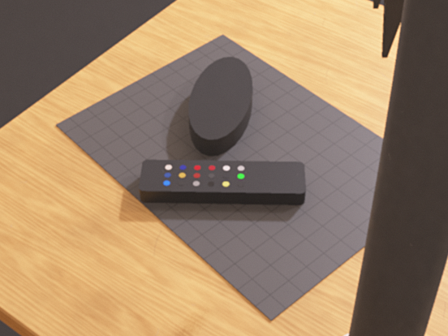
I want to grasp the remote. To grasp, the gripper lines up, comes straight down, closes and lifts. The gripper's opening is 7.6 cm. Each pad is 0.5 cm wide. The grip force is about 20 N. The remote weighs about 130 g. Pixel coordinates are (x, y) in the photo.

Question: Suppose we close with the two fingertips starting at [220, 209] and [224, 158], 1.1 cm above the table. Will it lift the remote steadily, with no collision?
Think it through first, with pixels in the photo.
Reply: Way in: clear.
The fingers overlap it by 0.8 cm from their tips.
Width at the pads: 4.7 cm
Once gripped, the pads press on it head-on.
Weight: about 130 g
Center of mass: [222, 182], 0.1 cm horizontally from the middle of where it's gripped
The pads can hold that.
Answer: Yes.
